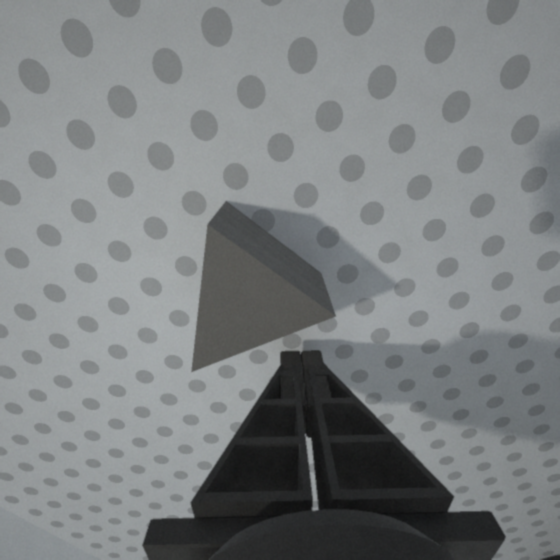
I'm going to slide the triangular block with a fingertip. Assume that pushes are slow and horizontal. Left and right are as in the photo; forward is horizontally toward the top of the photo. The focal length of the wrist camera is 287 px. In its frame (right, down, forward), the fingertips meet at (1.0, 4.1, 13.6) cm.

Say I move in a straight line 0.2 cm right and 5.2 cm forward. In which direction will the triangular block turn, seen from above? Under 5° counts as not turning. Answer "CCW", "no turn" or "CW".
CCW

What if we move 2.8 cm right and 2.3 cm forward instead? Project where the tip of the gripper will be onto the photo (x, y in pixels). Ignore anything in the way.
(365, 325)

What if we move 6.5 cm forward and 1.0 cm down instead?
(303, 224)
